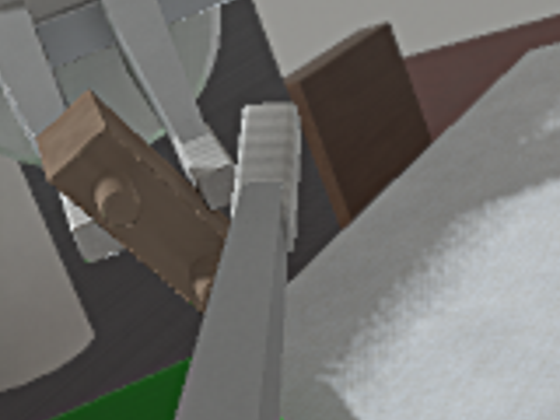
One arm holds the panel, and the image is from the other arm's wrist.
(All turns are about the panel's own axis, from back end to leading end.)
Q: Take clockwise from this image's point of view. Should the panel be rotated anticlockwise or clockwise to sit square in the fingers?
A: Clockwise
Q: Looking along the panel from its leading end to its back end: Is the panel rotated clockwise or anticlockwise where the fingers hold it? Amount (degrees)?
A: Anticlockwise, 23°
